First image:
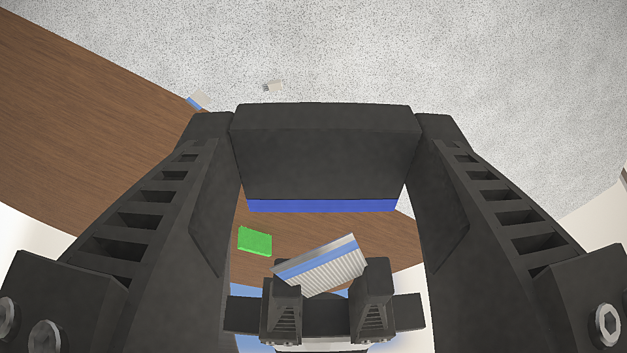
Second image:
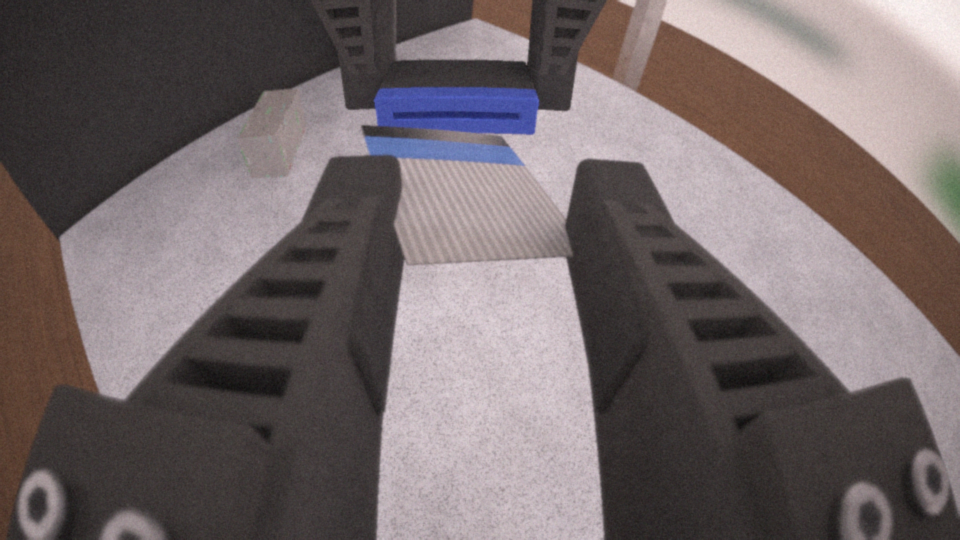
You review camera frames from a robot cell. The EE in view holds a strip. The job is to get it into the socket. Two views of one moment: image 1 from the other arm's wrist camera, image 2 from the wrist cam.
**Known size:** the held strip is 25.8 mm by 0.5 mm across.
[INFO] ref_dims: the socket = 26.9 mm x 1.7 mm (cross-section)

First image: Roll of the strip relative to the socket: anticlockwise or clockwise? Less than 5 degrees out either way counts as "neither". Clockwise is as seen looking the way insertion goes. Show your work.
Across its leading end, its midline runs from (270, 268) to (349, 233)
Matched to the socket, that would run from (270, 257) to (352, 244)
So it's rolled about 16° clockwise
Answer: Clockwise
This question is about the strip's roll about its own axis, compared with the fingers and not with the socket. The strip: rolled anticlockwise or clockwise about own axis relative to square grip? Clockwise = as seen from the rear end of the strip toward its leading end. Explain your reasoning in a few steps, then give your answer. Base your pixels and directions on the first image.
Across its leading end, its midline runs from (270, 268) to (349, 233)
Square in the fingers, that would run from (270, 257) to (352, 244)
So it's rolled about 17° clockwise
Answer: Clockwise
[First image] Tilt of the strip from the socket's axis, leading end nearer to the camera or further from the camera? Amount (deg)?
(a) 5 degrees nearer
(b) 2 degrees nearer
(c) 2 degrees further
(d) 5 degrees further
b
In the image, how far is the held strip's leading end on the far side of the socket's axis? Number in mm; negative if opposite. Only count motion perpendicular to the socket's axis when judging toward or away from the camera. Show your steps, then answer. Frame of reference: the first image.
The first image: leading end at (309, 251), socket at (322, 198)
The second image: leading end at (435, 130), socket at (456, 115)
Let g be the gap along the axis, d the offset away from the first image's camera, and s the offset to the right in the first image
s ≈ -2.9 mm
In the first image it looks 15.1 mm out along the axis: 0.62 g - 0.79 d - 0.03 s = 15.1
In the second image it looks 2.8 mm out along the axis: 0.45 g + 0.89 d - 0.08 s = 2.8
Solving: g = 17.0 mm, d = -5.7 mm
Answer: -5.7
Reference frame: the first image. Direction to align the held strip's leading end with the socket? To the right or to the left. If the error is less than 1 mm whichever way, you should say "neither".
Right
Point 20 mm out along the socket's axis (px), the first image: (319, 239)
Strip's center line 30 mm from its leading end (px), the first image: (337, 283)
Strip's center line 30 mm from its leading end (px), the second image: (507, 251)
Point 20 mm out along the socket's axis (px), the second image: (453, 168)
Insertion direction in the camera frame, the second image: [-0.01, -0.73, 0.68]
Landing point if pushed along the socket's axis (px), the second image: (441, 91)
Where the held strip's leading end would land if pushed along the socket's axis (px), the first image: (309, 217)
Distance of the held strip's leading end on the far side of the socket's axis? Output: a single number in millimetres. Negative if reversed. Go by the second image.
-5.4
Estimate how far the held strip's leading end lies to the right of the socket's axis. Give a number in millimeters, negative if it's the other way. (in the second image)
-3.6
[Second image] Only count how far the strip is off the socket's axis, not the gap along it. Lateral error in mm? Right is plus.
-3.6 mm
